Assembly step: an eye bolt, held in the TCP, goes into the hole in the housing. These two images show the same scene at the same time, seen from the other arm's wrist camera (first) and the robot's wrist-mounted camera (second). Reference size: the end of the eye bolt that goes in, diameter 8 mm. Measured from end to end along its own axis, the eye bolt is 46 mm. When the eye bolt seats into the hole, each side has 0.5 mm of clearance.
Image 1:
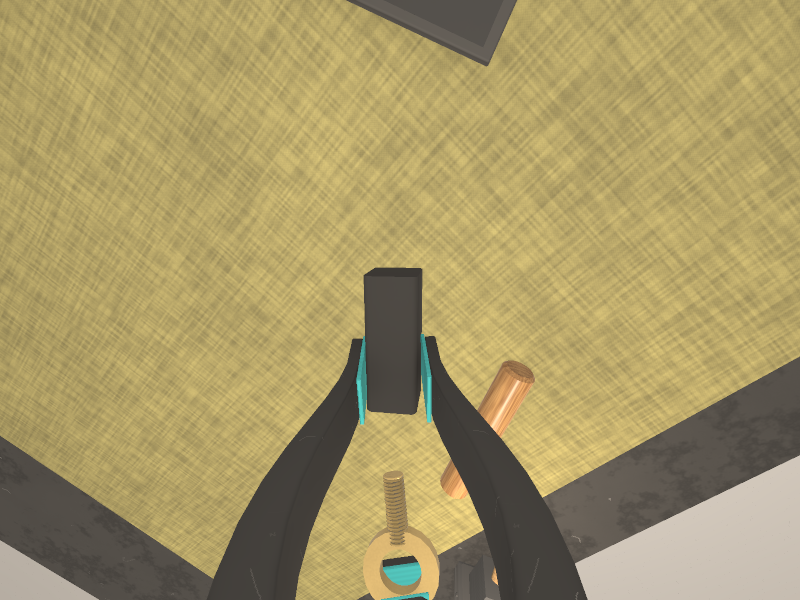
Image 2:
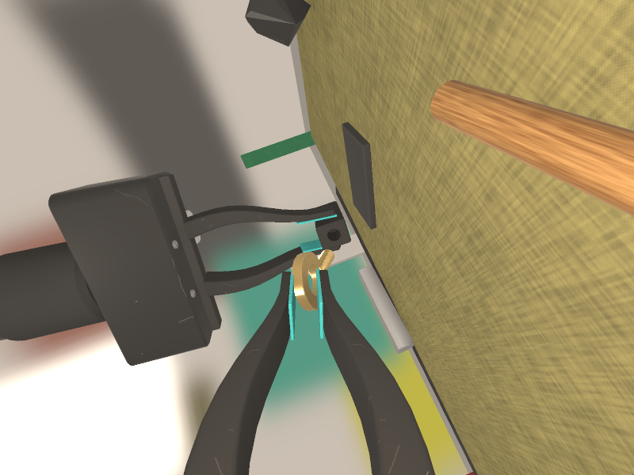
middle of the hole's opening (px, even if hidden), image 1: (395, 399)
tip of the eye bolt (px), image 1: (393, 474)
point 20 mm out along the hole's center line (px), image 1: (396, 446)
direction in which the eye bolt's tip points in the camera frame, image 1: [-0.10, -0.99, 0.11]
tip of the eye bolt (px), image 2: (328, 255)
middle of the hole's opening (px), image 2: (334, 234)
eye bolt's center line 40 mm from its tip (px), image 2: (305, 288)
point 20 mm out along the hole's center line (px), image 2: (337, 246)
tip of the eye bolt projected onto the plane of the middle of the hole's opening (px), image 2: (324, 238)
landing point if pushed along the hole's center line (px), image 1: (392, 408)
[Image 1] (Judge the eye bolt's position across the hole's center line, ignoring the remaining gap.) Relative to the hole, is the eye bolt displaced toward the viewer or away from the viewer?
Toward the viewer
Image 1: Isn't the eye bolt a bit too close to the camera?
Yes
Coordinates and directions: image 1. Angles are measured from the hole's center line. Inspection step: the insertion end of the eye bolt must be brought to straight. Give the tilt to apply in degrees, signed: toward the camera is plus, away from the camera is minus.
19.4°
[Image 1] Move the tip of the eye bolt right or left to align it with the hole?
right
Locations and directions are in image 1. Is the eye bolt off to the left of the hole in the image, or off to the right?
It's off to the left.
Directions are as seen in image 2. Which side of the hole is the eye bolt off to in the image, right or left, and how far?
Left, 7 mm
